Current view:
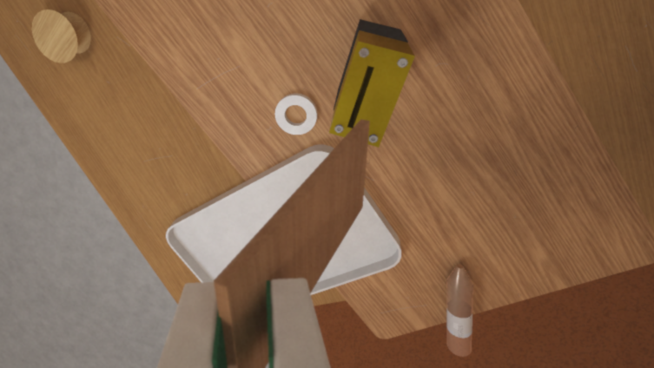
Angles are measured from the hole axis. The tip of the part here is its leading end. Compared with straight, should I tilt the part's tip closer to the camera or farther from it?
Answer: Farther from the camera.
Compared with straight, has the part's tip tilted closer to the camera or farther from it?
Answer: Closer to the camera.
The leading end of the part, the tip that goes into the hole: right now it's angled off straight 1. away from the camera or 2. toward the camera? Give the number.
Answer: 2
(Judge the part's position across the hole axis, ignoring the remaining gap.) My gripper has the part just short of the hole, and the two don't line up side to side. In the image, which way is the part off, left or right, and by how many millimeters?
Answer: Right, 2 mm
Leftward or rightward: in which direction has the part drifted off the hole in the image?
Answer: Rightward
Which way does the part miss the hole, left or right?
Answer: right
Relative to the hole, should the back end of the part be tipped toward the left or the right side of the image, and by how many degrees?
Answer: Toward the right side, 19 degrees
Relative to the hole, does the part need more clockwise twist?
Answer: Yes.
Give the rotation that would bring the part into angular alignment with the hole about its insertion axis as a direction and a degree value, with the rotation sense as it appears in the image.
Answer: clockwise 14 deg
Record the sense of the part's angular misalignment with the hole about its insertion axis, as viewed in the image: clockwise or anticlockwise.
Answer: anticlockwise
